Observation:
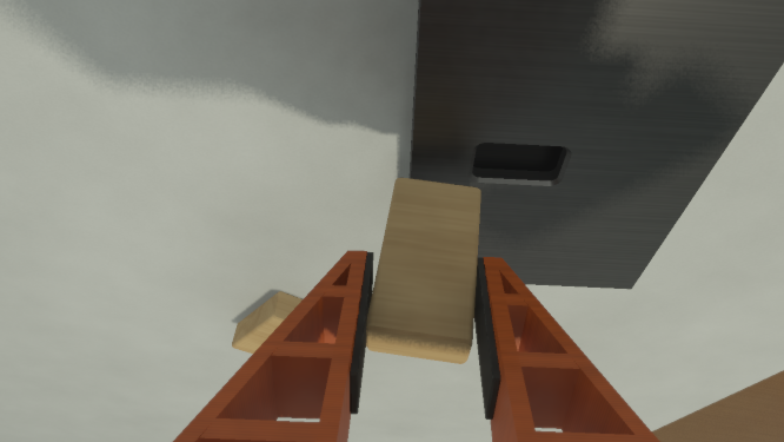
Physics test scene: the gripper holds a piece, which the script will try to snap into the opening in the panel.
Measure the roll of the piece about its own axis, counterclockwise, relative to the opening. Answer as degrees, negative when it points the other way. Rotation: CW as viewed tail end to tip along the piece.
0
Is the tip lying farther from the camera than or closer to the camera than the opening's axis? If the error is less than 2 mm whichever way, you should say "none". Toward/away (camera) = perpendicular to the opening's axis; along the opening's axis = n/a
farther
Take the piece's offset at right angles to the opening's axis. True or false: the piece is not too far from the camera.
False
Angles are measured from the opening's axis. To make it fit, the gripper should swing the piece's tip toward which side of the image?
Left
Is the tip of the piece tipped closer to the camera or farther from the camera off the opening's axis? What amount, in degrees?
0°
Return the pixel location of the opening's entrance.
(518, 165)
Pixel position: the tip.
(436, 195)
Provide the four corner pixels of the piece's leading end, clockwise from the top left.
(397, 176), (479, 187), (473, 213), (397, 202)
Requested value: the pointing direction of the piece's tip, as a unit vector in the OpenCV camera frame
[0.12, -0.72, 0.69]
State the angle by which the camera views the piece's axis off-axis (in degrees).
53
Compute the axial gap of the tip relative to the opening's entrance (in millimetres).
6.6
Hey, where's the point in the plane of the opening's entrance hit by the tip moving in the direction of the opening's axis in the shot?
(436, 176)
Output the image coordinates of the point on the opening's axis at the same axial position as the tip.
(521, 184)
